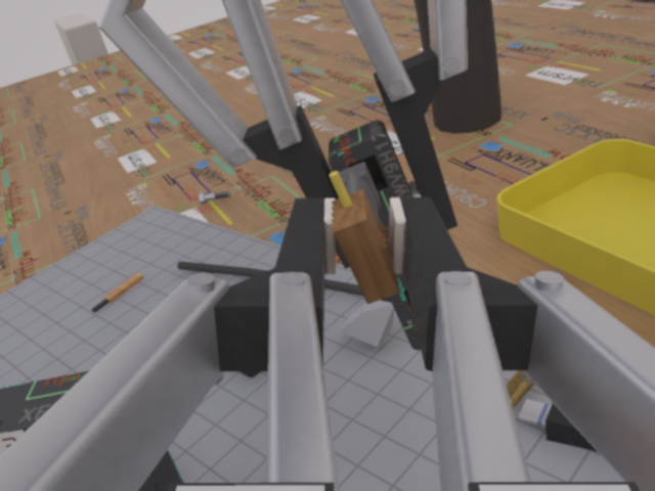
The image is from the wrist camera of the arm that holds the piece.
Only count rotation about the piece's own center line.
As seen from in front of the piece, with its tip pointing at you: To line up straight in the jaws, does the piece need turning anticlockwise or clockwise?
Anticlockwise

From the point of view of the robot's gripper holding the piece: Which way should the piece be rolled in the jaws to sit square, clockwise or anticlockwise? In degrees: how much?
23 degrees clockwise

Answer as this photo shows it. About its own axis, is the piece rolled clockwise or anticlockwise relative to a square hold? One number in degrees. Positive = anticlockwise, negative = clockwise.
23
